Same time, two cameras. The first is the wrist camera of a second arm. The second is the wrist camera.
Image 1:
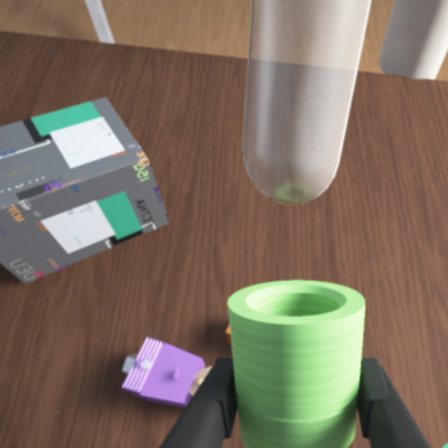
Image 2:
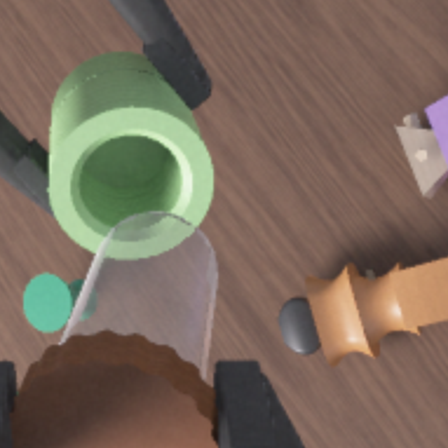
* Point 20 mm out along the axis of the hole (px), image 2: [138, 229]
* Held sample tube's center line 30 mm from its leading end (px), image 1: [303, 58]
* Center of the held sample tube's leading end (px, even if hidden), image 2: [162, 244]
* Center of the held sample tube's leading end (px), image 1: [285, 202]
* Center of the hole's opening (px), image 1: [296, 298]
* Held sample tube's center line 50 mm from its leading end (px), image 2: [121, 404]
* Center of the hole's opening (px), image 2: [131, 188]
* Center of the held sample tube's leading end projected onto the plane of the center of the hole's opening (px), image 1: [287, 294]
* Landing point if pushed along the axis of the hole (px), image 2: [150, 191]
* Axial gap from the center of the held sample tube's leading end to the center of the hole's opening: 25.1 mm
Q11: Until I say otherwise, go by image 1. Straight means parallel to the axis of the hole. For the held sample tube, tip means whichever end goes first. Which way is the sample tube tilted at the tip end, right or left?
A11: Left
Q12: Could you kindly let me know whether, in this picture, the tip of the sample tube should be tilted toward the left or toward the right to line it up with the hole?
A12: The tip should be tilted toward the right.
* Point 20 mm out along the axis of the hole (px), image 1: [295, 224]
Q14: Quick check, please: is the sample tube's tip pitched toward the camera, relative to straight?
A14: No
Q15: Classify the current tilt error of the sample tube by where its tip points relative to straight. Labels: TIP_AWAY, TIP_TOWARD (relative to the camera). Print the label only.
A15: TIP_AWAY
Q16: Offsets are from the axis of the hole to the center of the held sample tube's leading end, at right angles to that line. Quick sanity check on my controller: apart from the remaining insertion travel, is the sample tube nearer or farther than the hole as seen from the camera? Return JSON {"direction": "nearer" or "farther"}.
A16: {"direction": "farther"}
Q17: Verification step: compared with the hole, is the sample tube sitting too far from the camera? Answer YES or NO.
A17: YES
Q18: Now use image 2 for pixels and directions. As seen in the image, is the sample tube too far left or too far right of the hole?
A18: Too far right
